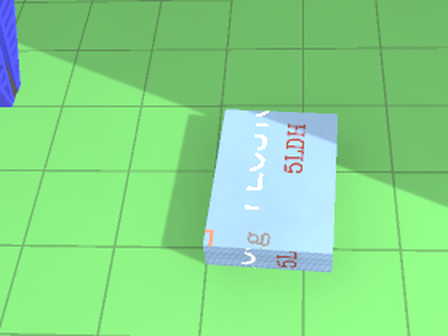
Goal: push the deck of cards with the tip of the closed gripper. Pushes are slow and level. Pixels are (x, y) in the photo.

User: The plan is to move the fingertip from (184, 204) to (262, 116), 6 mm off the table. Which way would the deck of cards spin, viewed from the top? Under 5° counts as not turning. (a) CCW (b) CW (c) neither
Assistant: b
